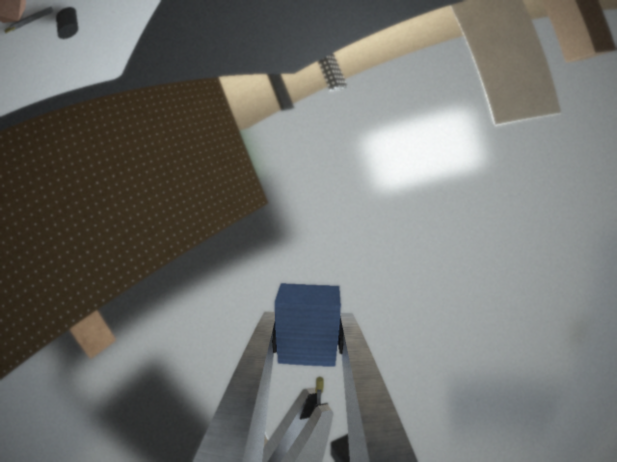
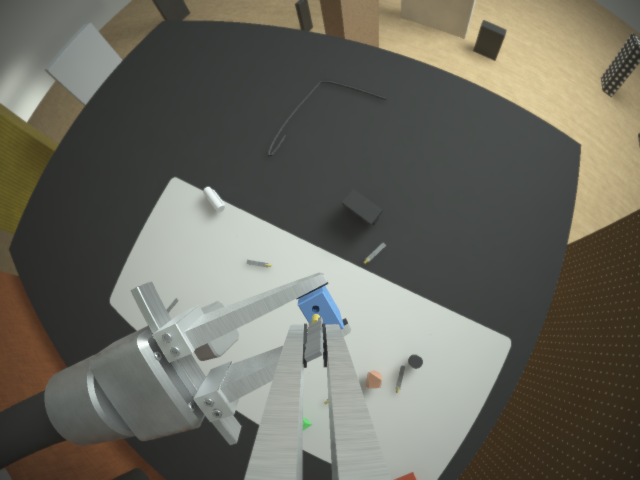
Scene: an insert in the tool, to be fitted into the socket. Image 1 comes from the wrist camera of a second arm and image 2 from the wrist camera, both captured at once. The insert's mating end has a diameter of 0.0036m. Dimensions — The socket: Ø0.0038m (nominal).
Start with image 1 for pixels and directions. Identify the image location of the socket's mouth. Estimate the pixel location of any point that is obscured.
(319, 355)

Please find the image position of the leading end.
(319, 378)

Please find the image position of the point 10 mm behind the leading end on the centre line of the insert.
(319, 393)

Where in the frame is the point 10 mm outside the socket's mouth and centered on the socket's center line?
(318, 372)

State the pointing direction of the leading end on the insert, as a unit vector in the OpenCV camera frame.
[0.00, -0.96, -0.27]

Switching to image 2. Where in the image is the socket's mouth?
(315, 309)

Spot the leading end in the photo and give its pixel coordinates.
(316, 317)

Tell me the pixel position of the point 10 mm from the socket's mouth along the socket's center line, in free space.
(315, 315)

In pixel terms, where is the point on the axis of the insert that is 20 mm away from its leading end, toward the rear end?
(314, 335)

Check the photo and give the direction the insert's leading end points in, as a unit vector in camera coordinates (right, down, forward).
[0.00, -0.07, 1.00]

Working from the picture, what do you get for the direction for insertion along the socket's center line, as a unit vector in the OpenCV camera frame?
[-0.03, -0.07, 1.00]

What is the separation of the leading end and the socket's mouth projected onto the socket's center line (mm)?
14.2

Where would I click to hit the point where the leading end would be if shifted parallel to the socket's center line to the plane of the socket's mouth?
(315, 307)

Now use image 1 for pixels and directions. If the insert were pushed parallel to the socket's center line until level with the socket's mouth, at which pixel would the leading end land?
(321, 355)

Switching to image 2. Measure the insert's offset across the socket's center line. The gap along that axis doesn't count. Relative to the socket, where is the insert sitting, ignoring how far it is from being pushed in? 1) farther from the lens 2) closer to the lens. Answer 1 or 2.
2

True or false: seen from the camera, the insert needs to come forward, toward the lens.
False
